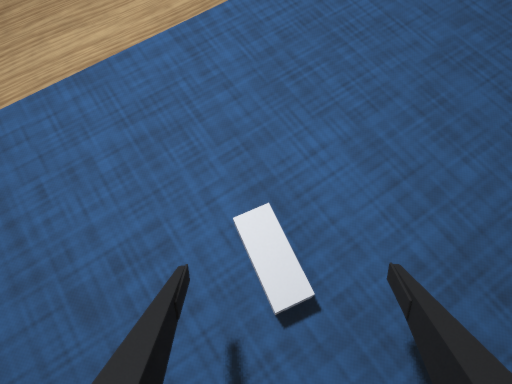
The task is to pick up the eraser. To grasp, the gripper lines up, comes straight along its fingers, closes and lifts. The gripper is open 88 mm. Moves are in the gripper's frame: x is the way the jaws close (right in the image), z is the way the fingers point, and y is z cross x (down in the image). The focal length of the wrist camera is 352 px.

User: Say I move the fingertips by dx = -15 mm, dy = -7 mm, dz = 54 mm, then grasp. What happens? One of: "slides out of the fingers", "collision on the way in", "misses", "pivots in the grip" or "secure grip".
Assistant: misses

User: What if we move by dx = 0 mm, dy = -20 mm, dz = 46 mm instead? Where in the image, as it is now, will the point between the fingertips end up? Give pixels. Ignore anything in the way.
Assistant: (282, 187)
